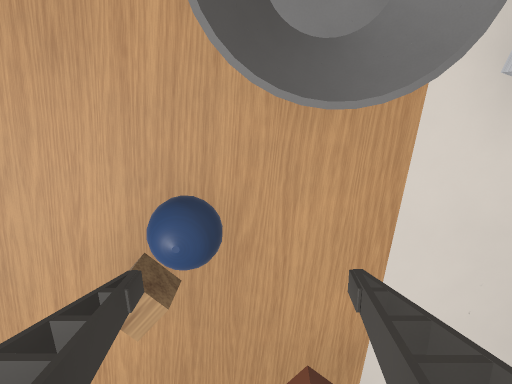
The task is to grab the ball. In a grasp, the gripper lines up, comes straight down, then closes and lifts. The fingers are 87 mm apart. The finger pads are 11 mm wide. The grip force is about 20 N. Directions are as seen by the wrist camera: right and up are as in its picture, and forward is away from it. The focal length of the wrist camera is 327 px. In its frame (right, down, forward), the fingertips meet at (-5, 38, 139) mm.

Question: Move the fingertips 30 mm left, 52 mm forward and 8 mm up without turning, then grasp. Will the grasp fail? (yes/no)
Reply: no
